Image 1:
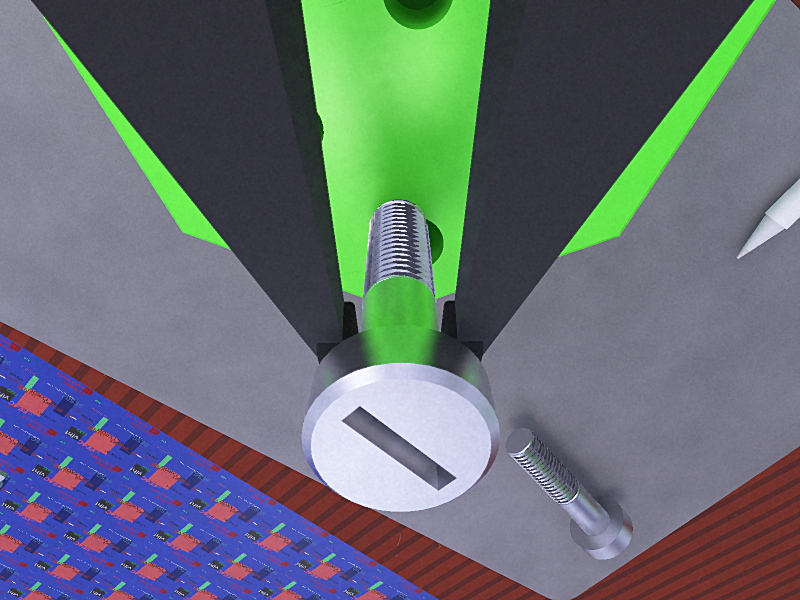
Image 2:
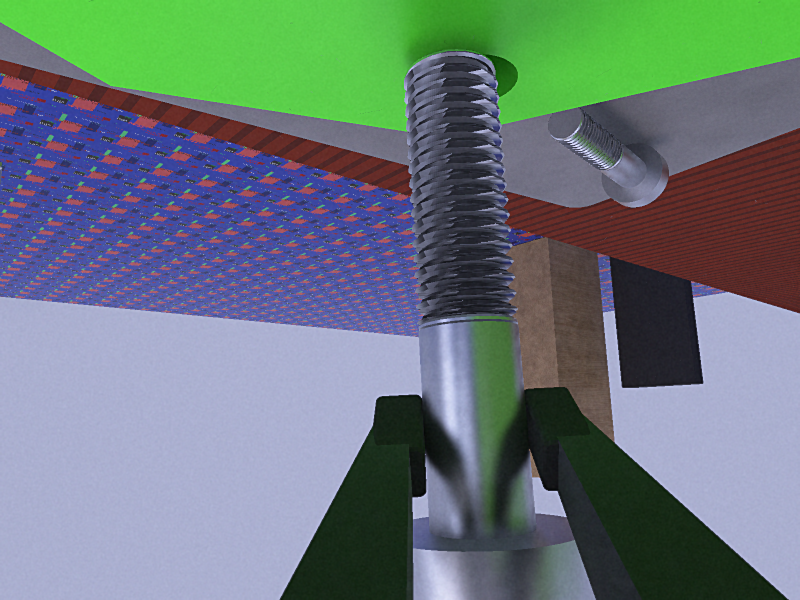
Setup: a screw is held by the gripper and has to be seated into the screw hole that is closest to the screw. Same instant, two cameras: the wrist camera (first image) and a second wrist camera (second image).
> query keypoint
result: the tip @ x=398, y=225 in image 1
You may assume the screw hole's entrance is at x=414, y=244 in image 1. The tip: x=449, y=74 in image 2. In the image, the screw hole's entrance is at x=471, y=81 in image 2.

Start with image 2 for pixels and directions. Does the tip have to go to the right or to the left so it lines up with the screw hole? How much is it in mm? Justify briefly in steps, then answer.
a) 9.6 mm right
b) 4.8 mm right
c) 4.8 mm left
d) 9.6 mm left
Tip at x=449, y=74, screw hole at x=471, y=81
Gap along the axis ≈ 3.3 mm
Pushed straight in, it lands at x=449, y=60
Its miss has a component of 21.8 px to the left
Scale that way ≈ 4.58 px/mm
Offset = 21.8 / 4.58 = 4.8 mm
=> b
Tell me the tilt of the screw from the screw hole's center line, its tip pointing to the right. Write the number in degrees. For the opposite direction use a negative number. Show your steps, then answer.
Tip at x=449, y=74
50 mm back along its center line: x=466, y=305
If it were straight, that would be at x=459, y=305
The difference has a component of 6.5 px to the right
At about 5.13 px/mm, that's 6.5 / 5.13 = 1.3 mm
Its back end leans asin(1.3 / 50) = 1° that way, so its tip points to the left
=> -1
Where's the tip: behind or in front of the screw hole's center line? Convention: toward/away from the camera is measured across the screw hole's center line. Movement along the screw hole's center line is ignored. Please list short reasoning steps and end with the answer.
Image 2: tip at x=449, y=74, screw hole at x=471, y=81
Image 1: tip at x=398, y=225, screw hole at x=414, y=244
Let g be the gap along the axis, d the offset away from image 2's camera, and s the offset to the right in image 2
s ≈ -4.8 mm
In image 2 it looks -1.8 mm out along the axis: 0.86 g + 0.51 d + 0.01 s = -1.8
In image 1 it looks -6.3 mm out along the axis: 0.43 g + 0.9 d - 0.07 s = -6.3
Solving: g = 3.3 mm, d = -8.9 mm
=> In front
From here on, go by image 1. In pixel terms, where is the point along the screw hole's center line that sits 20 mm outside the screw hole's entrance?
x=414, y=270
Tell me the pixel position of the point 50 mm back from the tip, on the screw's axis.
x=399, y=300
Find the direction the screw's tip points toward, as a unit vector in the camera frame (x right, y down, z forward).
[-0.01, -0.51, 0.86]
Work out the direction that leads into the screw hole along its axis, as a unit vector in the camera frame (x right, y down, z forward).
[0.02, -0.51, 0.86]
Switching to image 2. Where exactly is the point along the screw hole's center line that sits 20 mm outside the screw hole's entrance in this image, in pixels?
x=476, y=163
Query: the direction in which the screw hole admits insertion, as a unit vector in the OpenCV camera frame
[-0.02, -0.98, 0.20]
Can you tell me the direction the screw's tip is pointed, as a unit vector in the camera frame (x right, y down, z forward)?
[-0.05, -0.98, 0.20]
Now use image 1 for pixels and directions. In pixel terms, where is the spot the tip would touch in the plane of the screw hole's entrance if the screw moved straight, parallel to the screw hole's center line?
x=398, y=221
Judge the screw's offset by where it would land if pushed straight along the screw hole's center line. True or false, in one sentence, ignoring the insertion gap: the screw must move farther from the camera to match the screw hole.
True, it must move farther from the camera.
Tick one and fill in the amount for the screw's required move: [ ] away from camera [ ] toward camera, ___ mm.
Away from camera, 8.4 mm
